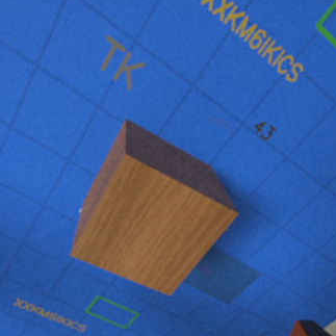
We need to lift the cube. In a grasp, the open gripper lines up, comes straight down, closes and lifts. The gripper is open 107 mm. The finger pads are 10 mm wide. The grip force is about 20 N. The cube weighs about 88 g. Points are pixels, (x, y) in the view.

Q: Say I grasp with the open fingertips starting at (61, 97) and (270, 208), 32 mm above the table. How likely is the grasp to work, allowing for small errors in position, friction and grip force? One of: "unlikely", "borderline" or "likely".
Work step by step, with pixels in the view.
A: Way in: clear.
The fingers overlap it by 21 mm from their tips.
Width at the pads: 52 mm
Once gripped, the pads press on it head-on.
Weight: about 88 g
Center of mass: (147, 206), 26 mm horizontally from the middle of where it's gripped
The pads can hold that.
Answer: likely
